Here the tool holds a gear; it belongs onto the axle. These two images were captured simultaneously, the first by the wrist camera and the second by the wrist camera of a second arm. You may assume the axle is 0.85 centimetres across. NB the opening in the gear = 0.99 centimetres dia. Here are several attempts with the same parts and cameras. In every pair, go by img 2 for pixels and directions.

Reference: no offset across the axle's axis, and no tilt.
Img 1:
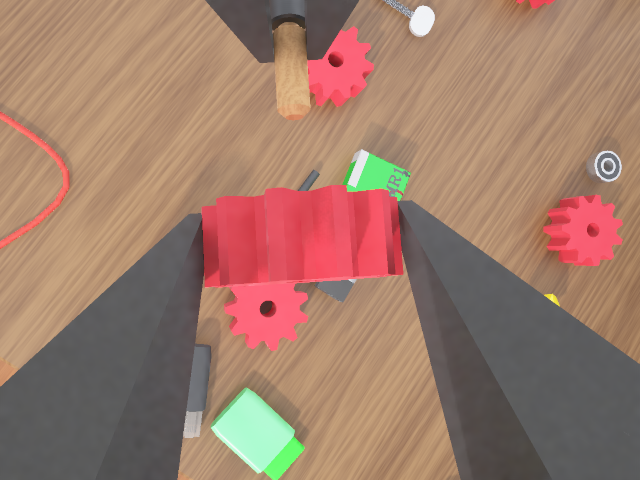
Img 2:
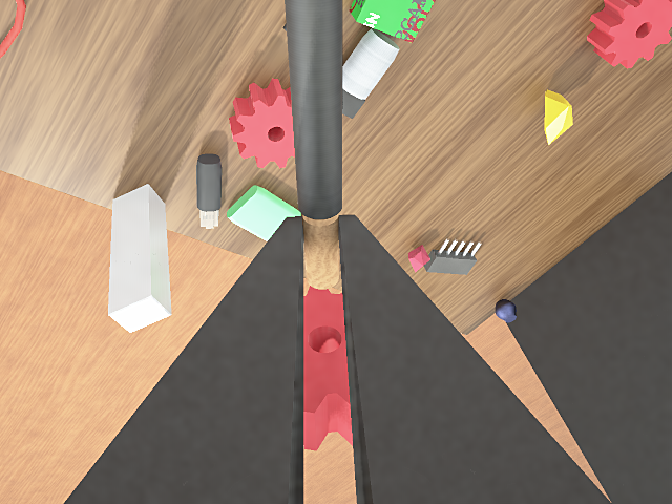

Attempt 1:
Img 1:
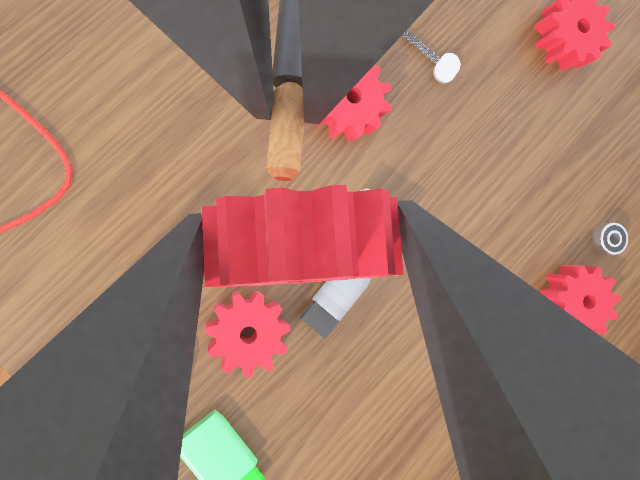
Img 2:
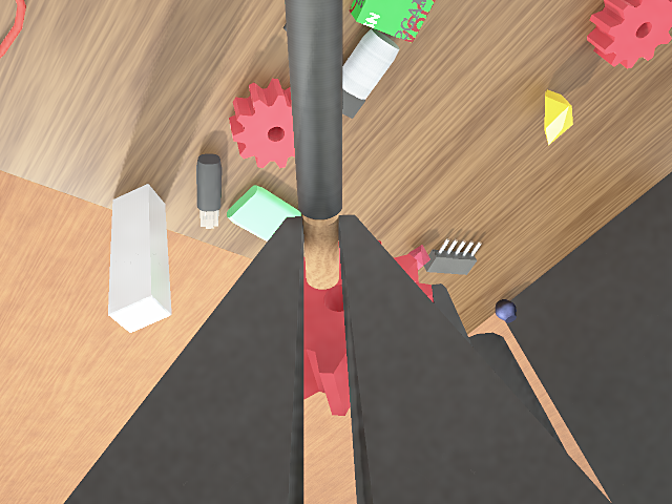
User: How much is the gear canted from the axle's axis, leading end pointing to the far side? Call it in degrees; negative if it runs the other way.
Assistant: -1
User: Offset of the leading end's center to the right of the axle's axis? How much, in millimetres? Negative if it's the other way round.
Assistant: 5.0
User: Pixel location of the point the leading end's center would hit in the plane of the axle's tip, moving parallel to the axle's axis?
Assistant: (341, 281)

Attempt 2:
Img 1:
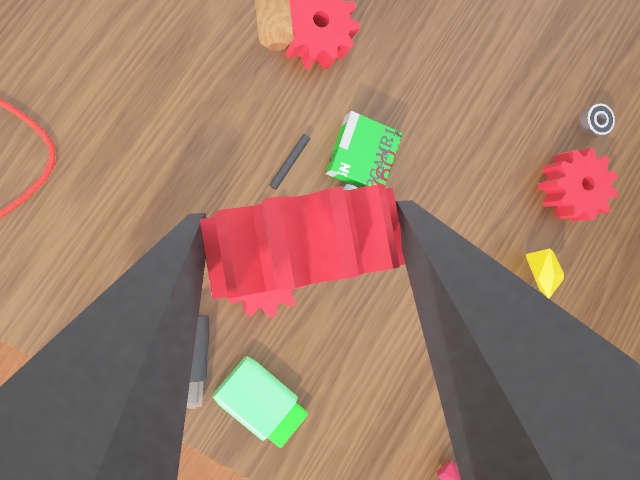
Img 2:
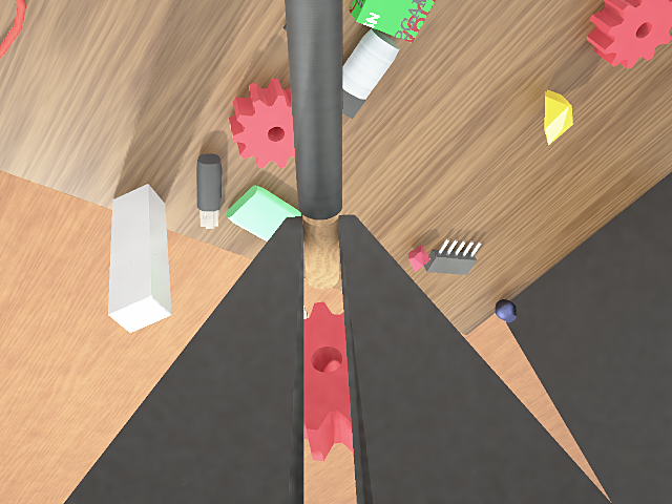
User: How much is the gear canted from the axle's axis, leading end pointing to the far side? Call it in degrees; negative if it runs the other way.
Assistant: -2
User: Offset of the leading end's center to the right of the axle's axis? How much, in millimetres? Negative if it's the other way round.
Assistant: 0.4
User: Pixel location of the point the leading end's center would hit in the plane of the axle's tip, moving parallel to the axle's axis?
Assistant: (324, 269)

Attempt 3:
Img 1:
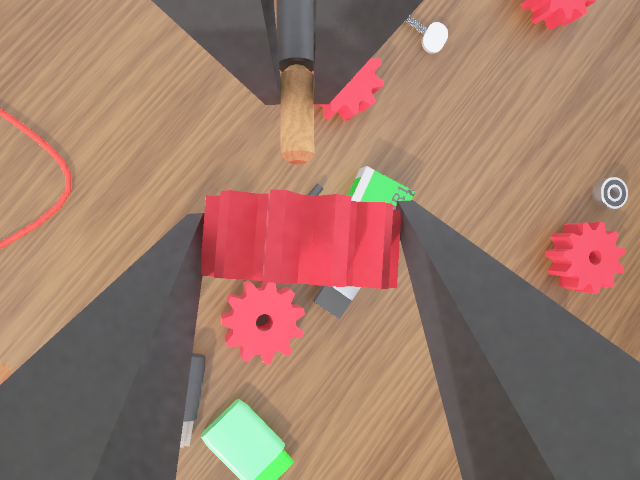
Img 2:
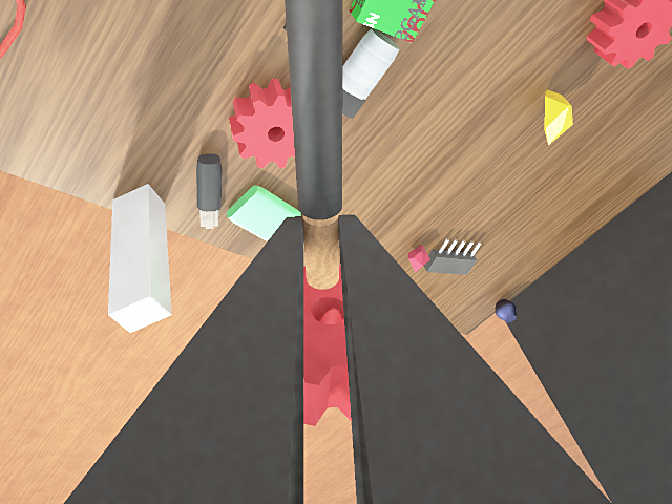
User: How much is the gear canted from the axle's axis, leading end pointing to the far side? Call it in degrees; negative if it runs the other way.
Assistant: -1
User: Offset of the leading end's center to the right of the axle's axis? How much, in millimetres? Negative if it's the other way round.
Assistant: 1.5
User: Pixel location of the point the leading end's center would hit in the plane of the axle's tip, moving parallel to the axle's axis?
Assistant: (328, 282)

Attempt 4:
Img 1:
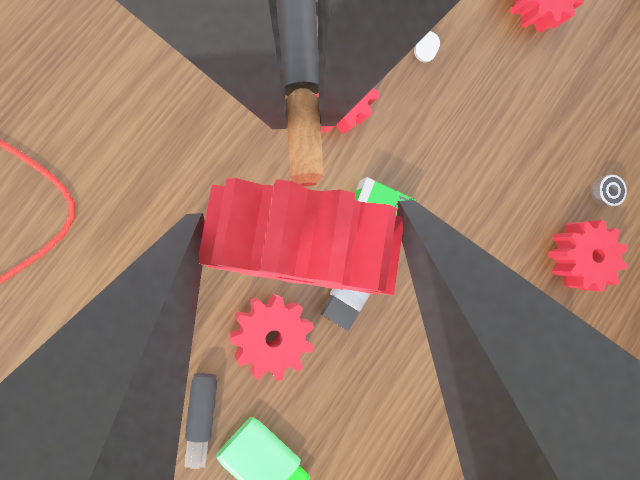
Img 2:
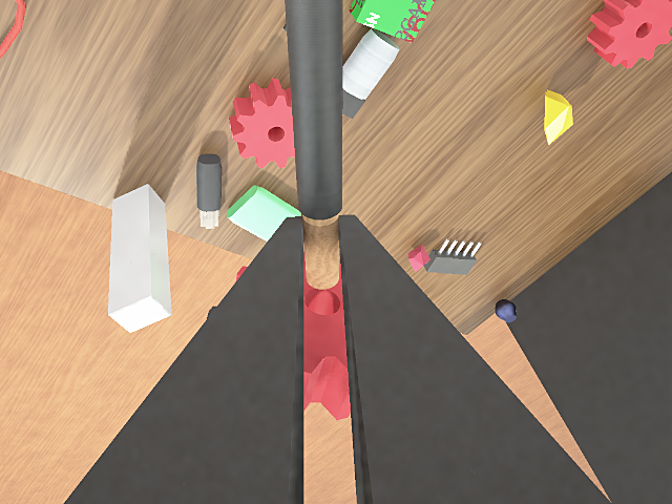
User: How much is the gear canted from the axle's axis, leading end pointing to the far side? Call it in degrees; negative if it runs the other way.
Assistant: 1
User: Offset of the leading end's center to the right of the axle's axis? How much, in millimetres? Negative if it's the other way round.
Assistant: -0.3
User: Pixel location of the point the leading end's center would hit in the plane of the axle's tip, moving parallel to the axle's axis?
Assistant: (321, 286)
